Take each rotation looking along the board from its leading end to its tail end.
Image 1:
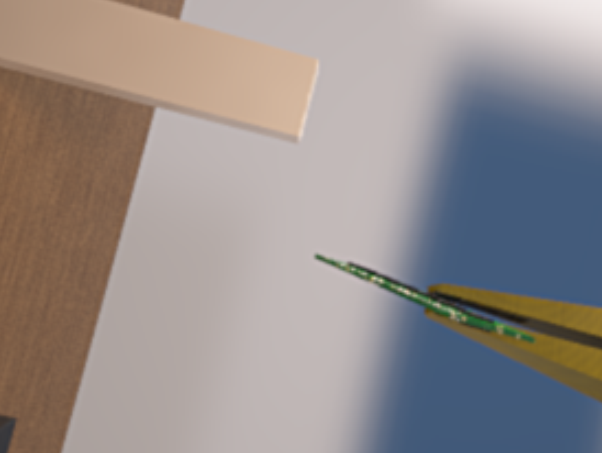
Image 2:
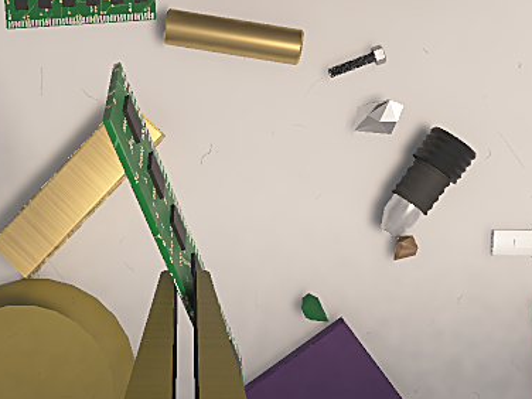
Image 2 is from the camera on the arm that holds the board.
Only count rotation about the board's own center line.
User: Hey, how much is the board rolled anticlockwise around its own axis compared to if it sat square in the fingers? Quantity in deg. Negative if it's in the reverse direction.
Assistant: -20

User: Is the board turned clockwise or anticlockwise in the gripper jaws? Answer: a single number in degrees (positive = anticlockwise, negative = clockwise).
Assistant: -20
